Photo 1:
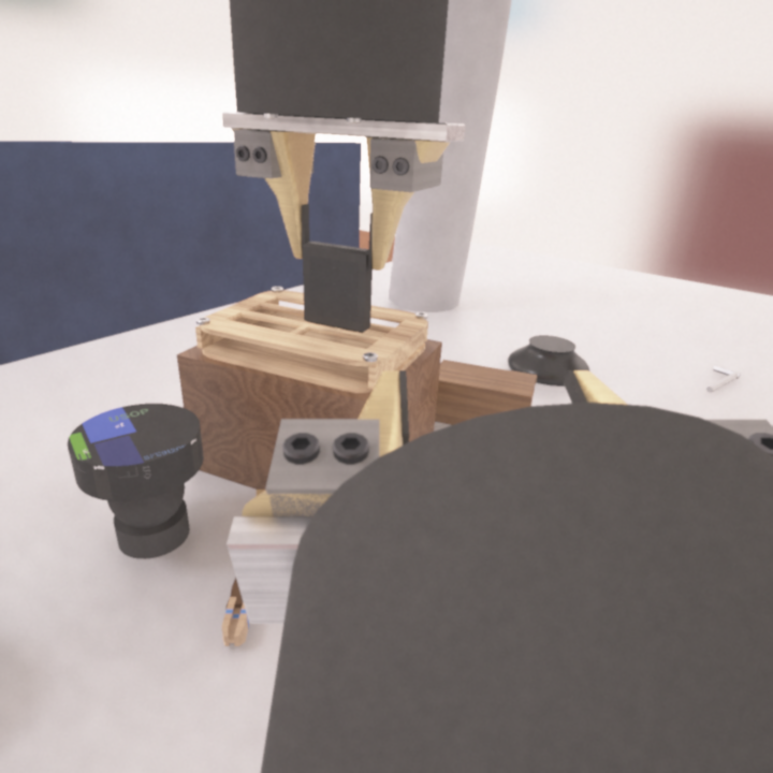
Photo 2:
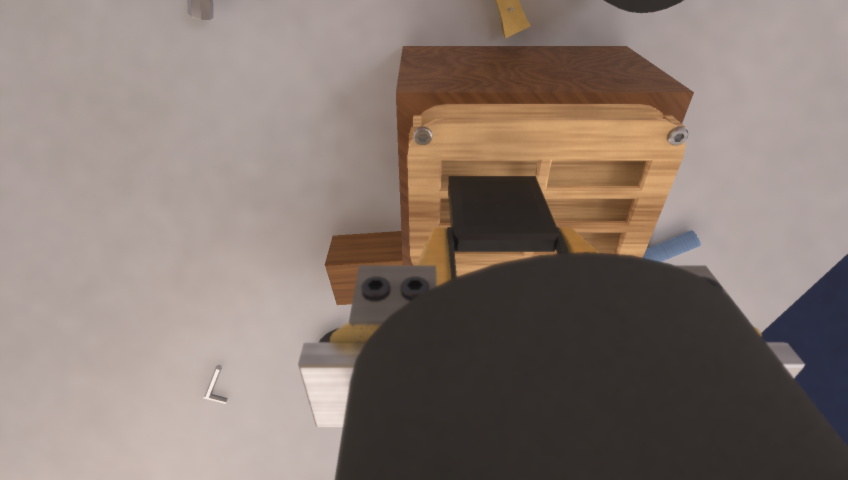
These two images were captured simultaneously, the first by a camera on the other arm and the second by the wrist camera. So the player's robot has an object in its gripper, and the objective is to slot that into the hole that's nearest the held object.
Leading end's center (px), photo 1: x=336, y=326
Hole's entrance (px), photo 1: x=336, y=336
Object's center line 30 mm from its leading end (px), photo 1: x=337, y=260
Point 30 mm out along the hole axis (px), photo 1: x=337, y=272
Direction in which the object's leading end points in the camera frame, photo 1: [-0.05, 0.90, 0.44]
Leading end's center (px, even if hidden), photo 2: x=490, y=182
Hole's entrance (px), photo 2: x=489, y=175
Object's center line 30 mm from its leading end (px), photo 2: x=502, y=232
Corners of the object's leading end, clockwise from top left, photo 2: x=452, y=177, x=530, y=177, x=528, y=187, x=451, y=187
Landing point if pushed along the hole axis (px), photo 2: x=489, y=175
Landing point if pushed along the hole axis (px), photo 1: x=336, y=336
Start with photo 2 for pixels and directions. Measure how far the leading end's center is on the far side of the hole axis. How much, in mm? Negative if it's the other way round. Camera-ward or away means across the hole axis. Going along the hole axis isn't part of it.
0.0
